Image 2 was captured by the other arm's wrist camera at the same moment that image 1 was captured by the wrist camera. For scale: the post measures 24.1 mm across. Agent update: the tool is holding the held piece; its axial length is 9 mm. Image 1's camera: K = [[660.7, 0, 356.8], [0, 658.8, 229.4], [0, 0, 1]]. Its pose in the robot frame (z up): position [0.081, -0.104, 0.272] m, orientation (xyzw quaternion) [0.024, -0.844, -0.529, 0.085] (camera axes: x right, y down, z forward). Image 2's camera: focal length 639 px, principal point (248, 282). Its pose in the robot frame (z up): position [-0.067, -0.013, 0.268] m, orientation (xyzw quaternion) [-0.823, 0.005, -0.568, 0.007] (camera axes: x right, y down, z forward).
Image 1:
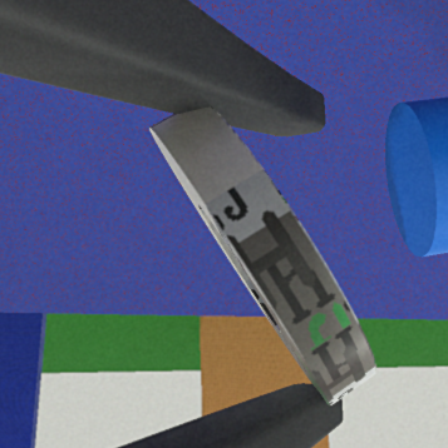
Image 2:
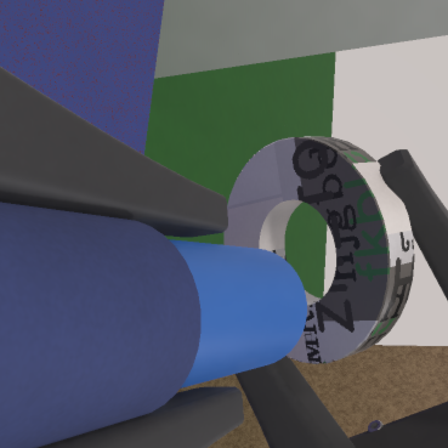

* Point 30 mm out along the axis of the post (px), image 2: (307, 302)
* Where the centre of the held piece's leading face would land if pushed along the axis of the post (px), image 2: (257, 249)
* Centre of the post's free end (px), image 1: (408, 180)
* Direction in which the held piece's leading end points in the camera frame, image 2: [-0.75, 0.16, -0.65]
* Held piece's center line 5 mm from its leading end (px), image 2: (310, 250)
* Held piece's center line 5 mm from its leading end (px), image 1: (259, 256)
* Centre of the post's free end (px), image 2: (252, 307)
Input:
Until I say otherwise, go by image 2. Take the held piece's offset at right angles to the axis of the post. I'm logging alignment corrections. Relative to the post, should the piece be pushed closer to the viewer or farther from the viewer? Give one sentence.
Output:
It should be pushed farther from the viewer.
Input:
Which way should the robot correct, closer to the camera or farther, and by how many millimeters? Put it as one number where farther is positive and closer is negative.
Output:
+1.2 mm
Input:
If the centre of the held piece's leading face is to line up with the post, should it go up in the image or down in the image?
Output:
Down
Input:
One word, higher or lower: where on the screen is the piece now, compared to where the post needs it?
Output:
higher
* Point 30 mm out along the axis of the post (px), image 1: (212, 208)
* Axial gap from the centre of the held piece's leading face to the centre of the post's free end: 19.2 mm
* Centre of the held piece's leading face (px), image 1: (285, 240)
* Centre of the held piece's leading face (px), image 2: (295, 253)
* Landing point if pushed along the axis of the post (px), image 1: (396, 222)
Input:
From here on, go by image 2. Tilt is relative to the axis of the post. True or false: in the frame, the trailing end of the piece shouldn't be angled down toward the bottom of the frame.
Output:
False
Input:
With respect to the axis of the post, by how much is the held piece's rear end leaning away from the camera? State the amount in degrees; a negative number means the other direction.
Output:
-21.6
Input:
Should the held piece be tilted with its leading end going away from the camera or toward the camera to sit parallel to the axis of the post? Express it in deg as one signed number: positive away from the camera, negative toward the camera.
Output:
-21.6
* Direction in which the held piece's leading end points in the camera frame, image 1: [0.82, -0.53, 0.21]
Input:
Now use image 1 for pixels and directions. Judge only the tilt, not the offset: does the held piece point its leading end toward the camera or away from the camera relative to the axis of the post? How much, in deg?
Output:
Away, 1.4 degrees
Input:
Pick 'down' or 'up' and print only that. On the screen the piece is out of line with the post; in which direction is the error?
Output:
down
